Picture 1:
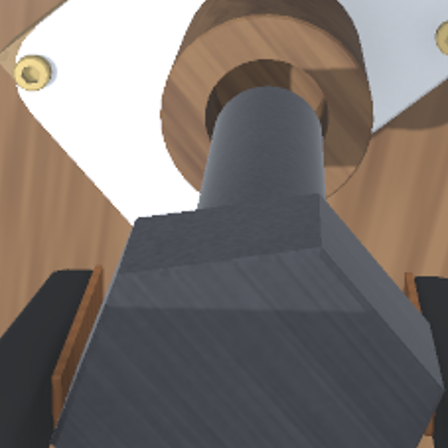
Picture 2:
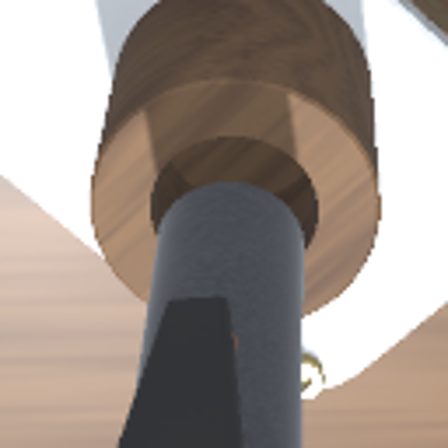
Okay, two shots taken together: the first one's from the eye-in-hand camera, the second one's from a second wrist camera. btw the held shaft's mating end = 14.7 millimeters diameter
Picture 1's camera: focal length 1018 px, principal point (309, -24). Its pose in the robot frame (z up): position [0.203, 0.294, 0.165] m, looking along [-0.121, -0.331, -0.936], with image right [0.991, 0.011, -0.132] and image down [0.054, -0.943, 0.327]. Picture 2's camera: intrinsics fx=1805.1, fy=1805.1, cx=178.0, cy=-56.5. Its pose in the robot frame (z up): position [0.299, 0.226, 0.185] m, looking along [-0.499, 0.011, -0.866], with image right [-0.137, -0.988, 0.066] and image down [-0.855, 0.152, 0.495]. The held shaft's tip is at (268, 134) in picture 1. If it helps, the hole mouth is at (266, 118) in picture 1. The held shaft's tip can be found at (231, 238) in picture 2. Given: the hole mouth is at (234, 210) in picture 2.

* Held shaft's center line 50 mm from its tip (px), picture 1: (252, 343)
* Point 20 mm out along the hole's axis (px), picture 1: (261, 176)
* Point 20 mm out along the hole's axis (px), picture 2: (226, 321)
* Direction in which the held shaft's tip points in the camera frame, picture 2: [0.07, -0.38, 0.92]
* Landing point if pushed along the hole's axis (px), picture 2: (233, 207)
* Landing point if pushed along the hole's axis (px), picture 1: (269, 118)
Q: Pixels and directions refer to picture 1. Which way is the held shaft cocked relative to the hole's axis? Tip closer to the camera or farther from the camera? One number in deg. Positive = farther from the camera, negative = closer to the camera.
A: 0
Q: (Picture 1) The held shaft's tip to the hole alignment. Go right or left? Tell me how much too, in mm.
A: Left, 0.4 mm
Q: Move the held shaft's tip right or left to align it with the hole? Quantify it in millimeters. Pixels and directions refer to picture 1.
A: Left, 0.4 mm
